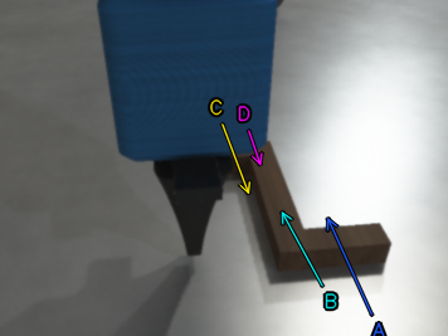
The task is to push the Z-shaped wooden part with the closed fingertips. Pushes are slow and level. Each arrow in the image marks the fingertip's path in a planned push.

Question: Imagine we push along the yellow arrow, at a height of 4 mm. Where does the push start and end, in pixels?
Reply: From (222, 124) to (248, 192)

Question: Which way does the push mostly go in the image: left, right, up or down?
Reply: down

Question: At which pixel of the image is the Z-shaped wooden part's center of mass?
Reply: (273, 198)

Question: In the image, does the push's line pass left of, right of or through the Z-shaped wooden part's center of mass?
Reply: Left of it

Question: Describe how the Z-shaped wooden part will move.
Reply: It slides, and turns counterclockwise by about 10° (seen from above).
